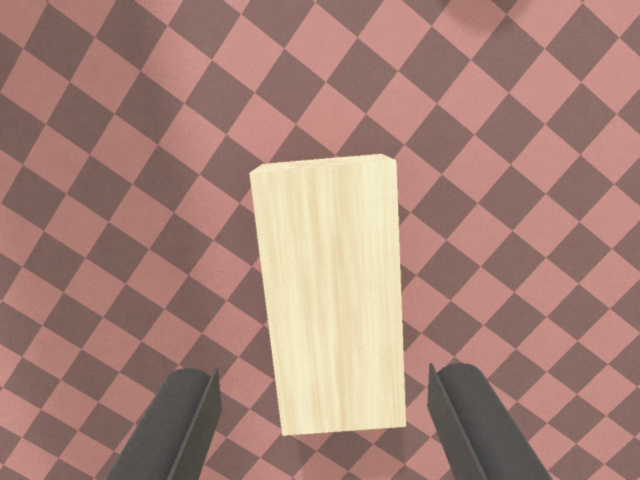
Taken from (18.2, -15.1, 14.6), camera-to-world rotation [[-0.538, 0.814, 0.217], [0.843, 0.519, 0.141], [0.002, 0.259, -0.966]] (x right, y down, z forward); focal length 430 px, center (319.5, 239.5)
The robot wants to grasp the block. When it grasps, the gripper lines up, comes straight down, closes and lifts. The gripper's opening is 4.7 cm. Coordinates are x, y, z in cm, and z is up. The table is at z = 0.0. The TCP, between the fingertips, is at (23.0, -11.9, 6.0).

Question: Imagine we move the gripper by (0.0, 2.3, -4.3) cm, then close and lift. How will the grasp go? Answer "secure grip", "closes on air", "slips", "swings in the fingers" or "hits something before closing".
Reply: hits something before closing

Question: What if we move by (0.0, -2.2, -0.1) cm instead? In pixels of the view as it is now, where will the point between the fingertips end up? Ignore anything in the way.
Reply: (239, 335)

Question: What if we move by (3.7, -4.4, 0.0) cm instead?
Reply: (75, 416)

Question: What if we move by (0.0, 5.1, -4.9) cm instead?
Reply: (445, 374)
